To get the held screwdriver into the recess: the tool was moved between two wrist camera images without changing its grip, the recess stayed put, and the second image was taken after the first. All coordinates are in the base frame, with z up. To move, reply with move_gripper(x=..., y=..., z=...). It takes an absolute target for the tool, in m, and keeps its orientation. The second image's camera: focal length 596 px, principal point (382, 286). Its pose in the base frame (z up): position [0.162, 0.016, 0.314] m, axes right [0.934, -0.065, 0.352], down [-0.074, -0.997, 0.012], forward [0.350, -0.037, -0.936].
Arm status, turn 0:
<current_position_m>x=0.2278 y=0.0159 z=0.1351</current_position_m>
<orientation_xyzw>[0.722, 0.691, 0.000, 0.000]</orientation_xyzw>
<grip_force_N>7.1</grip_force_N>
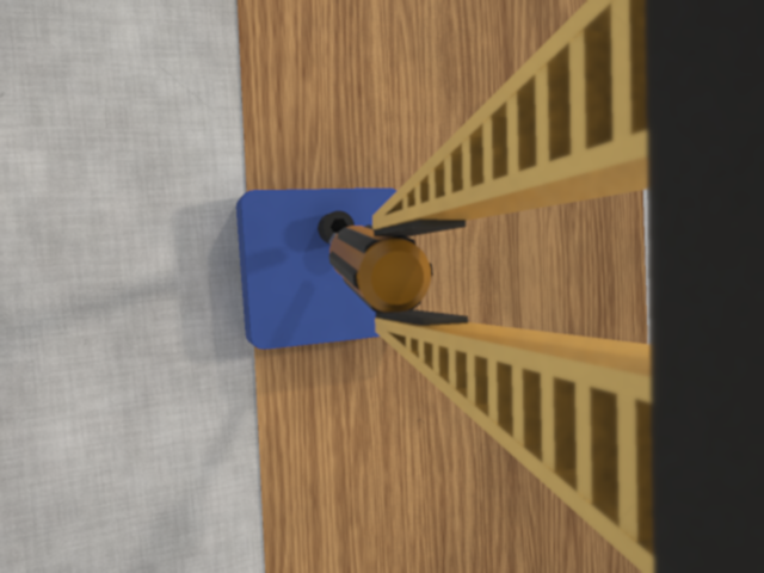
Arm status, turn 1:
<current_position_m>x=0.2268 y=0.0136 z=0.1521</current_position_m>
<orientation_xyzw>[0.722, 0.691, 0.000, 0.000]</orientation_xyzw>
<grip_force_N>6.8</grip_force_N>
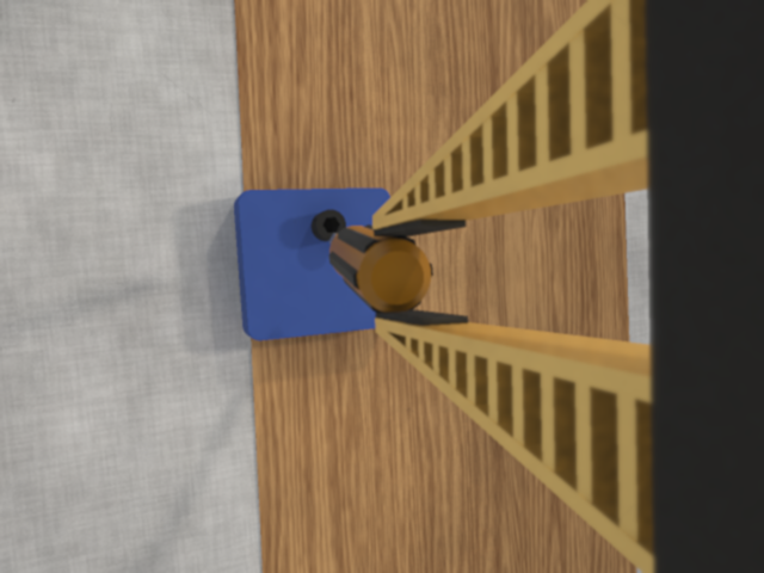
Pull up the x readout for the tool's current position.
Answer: 0.2268

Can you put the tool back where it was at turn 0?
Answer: move_gripper(x=0.2278, y=0.0159, z=0.1351)

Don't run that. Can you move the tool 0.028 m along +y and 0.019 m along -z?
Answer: move_gripper(x=0.2268, y=0.0416, z=0.1331)
